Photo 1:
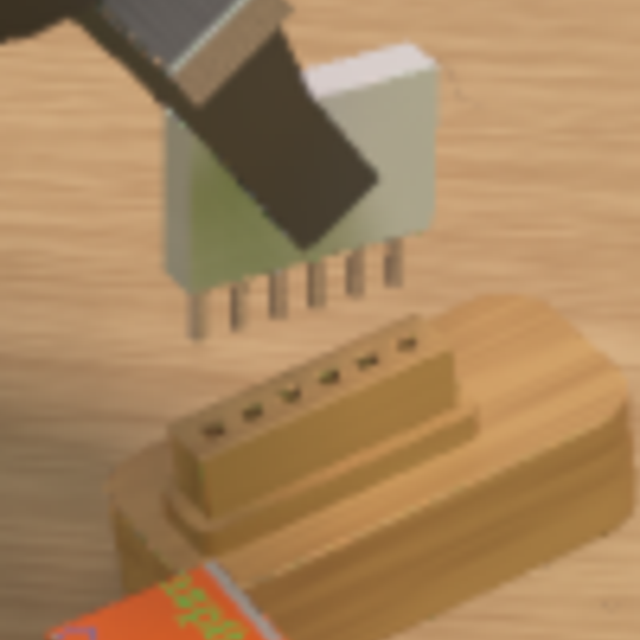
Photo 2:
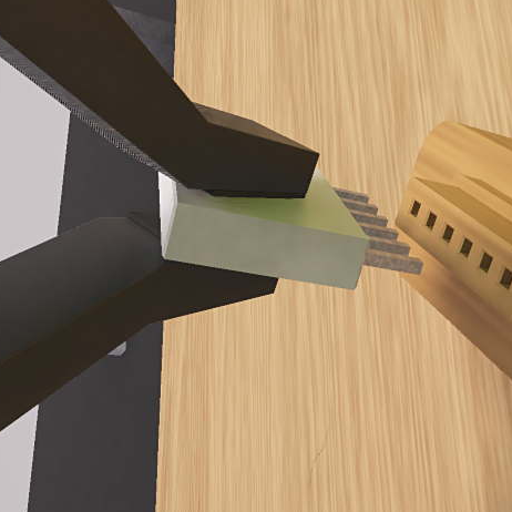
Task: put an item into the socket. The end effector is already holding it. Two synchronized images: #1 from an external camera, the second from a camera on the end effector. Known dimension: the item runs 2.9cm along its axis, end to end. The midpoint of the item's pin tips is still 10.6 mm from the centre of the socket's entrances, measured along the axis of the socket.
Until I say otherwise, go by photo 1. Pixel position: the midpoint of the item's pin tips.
(297, 311)

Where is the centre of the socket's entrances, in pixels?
(310, 385)

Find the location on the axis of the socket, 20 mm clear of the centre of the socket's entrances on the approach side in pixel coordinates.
(290, 244)

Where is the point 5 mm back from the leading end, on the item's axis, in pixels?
(297, 272)

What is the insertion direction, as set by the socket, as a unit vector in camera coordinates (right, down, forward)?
[0.10, 0.69, 0.71]

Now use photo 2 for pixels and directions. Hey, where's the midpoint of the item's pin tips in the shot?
(390, 230)

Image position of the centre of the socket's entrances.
(455, 240)

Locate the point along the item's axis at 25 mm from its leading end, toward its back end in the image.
(195, 191)

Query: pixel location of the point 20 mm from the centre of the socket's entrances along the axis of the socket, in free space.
(325, 215)

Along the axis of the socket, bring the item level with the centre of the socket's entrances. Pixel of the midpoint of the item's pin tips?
(455, 242)

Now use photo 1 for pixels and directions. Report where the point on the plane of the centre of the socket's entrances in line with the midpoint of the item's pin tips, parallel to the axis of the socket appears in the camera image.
(307, 385)

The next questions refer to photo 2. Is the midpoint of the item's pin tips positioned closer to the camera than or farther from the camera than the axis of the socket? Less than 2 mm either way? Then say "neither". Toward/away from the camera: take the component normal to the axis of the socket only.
neither

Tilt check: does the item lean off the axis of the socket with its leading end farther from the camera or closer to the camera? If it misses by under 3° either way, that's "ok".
closer

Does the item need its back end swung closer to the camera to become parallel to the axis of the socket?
yes

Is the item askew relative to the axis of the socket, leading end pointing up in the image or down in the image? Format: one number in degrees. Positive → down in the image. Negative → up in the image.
1

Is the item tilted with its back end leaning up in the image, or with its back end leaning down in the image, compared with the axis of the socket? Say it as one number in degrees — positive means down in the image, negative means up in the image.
-1
